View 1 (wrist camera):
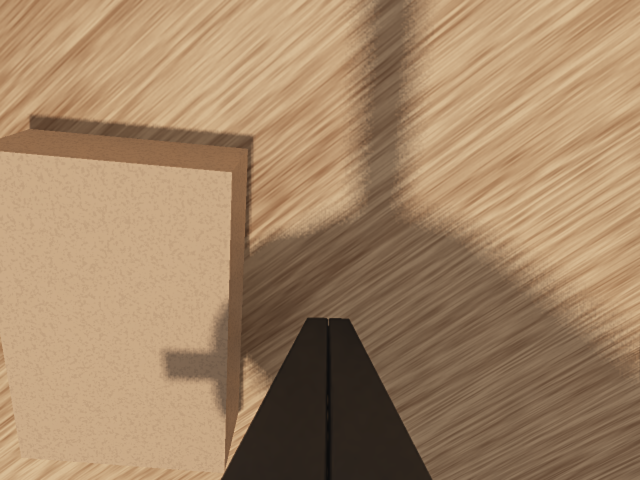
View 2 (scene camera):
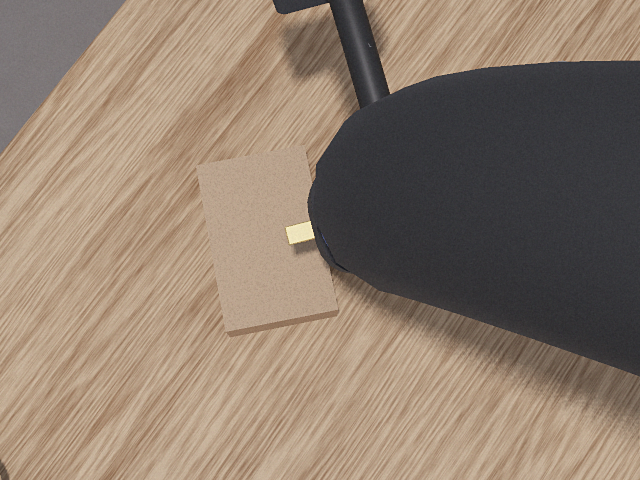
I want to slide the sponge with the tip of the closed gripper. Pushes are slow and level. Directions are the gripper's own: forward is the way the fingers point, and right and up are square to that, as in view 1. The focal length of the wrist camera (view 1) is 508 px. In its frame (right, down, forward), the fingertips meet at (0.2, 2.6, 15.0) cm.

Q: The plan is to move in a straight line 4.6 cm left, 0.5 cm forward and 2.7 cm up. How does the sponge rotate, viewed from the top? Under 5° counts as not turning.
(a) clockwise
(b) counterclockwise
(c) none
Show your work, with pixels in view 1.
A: The push goes from (327, 328) to (163, 235).
In view 1, it goes mostly left.
The center of mass is at (131, 308). Projected to the push's height, it's at (127, 312).
The push's line passes above the center of mass.
Pushing left, above the center of mass, turns it counterclockwise.
Answer: b
